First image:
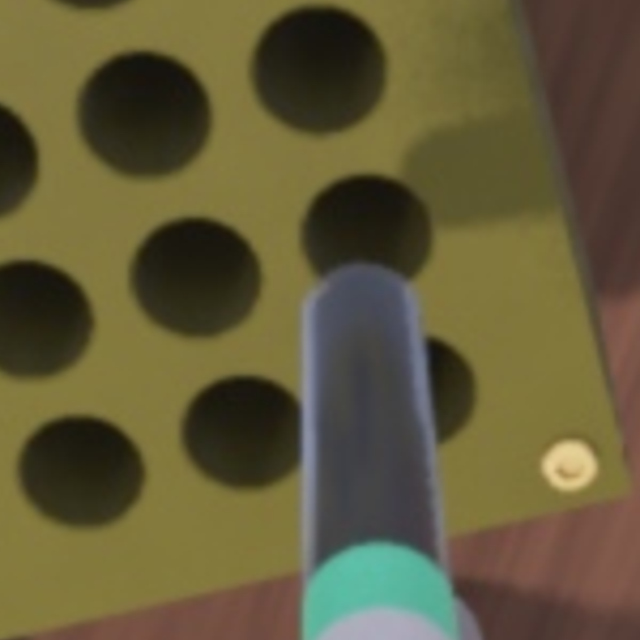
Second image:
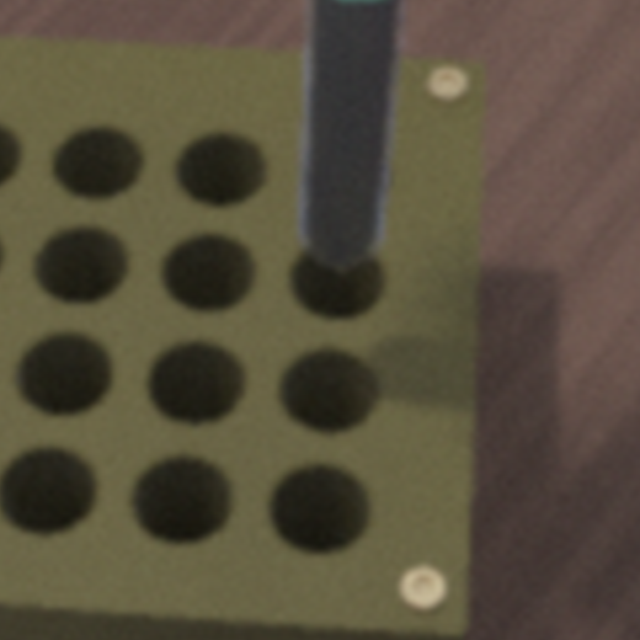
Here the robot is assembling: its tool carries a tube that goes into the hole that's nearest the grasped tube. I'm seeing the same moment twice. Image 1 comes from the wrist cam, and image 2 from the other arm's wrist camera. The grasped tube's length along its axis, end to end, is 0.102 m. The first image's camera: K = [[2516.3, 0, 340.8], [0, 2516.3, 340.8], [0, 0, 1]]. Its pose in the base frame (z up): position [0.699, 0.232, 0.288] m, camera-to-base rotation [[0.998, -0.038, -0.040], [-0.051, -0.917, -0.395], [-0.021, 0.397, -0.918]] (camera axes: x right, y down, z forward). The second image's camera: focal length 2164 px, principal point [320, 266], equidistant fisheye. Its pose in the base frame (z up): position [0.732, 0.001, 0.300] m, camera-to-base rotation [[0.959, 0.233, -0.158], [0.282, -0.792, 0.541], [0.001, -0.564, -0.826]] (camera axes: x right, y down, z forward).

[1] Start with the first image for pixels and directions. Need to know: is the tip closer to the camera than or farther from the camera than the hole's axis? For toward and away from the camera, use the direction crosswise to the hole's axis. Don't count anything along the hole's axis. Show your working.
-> The first image: tip at [361, 313], hole at [367, 237]
The second image: tip at [340, 235], hole at [329, 389]
Let g be the gap along the axis, d the offset away from the first image's camera, and s the offset to the right in the first image
s ≈ -0.3 mm
In the first image it looks 6.6 mm out along the axis: 0.36 g + 0.93 d = 6.6
In the second image it looks 18.7 mm out along the axis: 0.52 g - 0.8 d - 0.3 s = 18.7
Solving: g = 29.3 mm, d = -4.2 mm
So: closer
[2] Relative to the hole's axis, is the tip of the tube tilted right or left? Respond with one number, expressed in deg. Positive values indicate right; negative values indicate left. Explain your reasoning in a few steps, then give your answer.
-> Tip at [361, 313]
50 mm back along its center line: [378, 603]
If it were straight, that would be at [351, 592]
The difference has a component of 27.4 px right
At about 14.44 px/mm, that's 27.4 / 14.44 = 1.9 mm
Its back end leans asin(1.9 / 50) = 2° that way, so its tip points left
So: -2
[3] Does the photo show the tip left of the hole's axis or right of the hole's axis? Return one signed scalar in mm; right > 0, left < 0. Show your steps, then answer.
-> Tip at [361, 313], hole at [367, 237]
Gap along the axis ≈ 29.4 mm
Pushed straight in, it lands at [365, 197]
Its miss has a component of 3.3 px left
Scale that way ≈ 10.15 px/mm
Offset = 3.3 / 10.15 = 0.3 mm
So: -0.3
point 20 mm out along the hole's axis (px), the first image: [365, 316]
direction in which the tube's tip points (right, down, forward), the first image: [-0.02, -0.41, 0.91]
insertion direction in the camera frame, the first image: [0.02, -0.40, 0.92]
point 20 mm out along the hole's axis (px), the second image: [330, 306]
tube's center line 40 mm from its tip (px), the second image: [354, 28]
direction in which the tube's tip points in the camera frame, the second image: [-0.03, 0.54, 0.84]
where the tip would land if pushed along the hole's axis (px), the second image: [338, 363]
